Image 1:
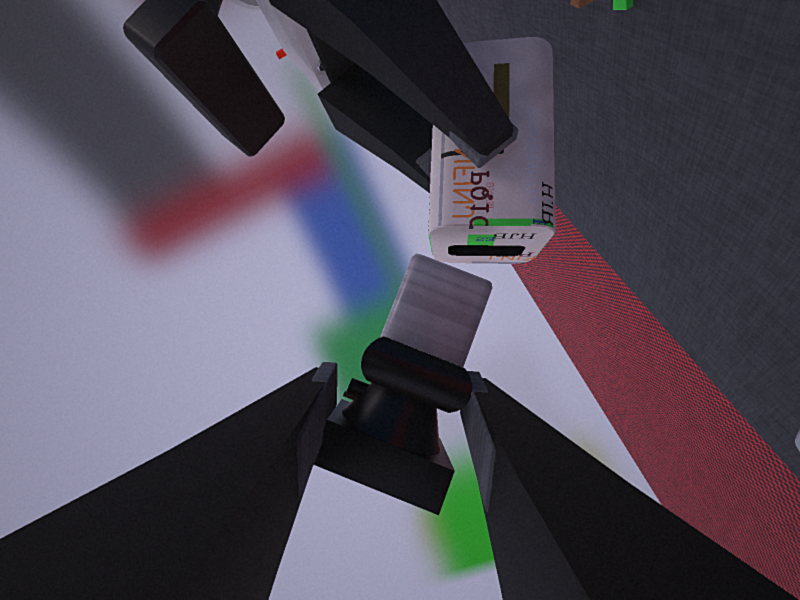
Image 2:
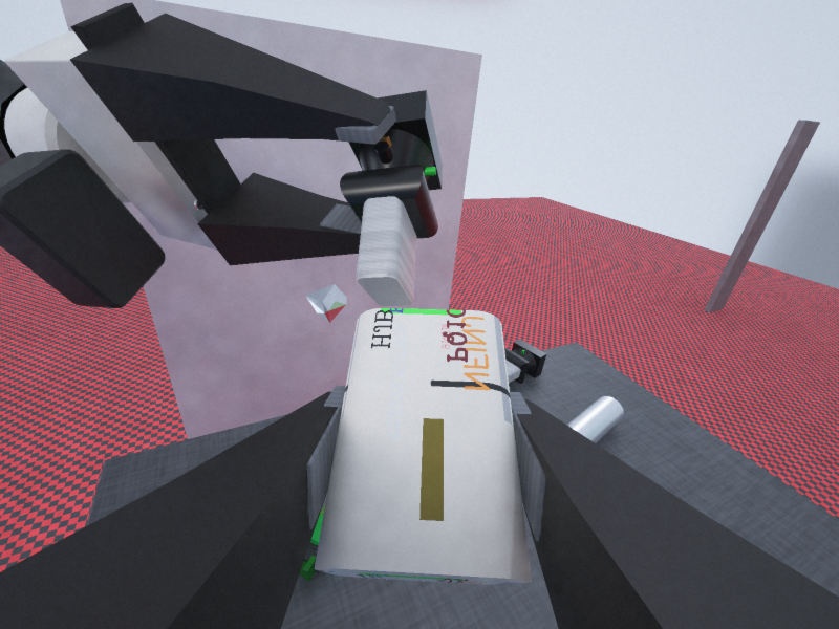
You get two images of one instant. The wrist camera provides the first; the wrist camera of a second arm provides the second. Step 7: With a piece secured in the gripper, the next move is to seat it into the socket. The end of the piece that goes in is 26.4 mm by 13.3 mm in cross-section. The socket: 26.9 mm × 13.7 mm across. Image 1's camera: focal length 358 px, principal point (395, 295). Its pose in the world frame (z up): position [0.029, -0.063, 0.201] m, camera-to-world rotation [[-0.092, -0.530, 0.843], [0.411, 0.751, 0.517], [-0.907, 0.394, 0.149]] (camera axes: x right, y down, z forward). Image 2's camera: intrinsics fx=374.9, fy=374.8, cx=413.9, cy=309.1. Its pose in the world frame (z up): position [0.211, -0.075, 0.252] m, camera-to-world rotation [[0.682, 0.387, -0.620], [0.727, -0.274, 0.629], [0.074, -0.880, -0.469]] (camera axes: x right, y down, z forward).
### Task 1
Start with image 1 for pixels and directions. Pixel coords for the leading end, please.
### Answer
(451, 270)
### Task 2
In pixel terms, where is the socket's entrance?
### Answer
(485, 250)
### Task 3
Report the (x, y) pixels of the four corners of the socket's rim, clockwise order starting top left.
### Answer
(447, 244), (527, 245), (520, 256), (448, 255)
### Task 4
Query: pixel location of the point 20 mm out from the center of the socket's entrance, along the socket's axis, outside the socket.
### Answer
(484, 305)
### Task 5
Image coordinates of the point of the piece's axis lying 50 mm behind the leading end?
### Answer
(393, 422)
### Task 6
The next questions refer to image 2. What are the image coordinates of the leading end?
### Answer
(386, 293)
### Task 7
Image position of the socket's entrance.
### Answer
(439, 345)
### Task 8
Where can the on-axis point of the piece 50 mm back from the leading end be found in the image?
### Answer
(396, 167)
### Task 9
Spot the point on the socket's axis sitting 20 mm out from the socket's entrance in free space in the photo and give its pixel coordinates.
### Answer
(439, 298)
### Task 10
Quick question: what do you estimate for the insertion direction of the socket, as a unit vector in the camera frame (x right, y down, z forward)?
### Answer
[-0.05, 0.79, -0.61]
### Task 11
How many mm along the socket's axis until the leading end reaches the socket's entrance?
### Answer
12.0 mm
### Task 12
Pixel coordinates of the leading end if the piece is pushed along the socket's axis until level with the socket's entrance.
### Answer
(382, 322)
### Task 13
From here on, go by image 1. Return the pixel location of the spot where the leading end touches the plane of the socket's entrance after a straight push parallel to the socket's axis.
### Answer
(452, 234)
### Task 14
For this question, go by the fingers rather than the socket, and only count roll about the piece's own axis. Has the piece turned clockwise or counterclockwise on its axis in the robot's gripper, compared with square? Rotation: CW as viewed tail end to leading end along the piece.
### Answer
Clockwise
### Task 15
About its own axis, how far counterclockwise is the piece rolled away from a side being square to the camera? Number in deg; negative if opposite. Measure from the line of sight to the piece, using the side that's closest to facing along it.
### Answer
-6
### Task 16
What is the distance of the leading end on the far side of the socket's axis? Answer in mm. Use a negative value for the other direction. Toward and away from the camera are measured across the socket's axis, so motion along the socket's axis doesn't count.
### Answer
-18.3
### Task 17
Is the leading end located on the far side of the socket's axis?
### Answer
No
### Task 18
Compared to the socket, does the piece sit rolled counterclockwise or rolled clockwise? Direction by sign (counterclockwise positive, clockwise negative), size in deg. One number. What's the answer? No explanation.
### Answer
-11
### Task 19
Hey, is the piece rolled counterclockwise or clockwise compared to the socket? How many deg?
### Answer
Clockwise, 11°
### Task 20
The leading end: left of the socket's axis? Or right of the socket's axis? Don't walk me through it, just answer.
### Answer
Left
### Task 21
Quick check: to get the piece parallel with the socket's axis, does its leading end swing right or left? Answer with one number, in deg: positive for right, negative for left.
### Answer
-18
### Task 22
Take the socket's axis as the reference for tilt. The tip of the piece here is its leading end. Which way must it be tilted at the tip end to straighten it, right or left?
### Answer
left
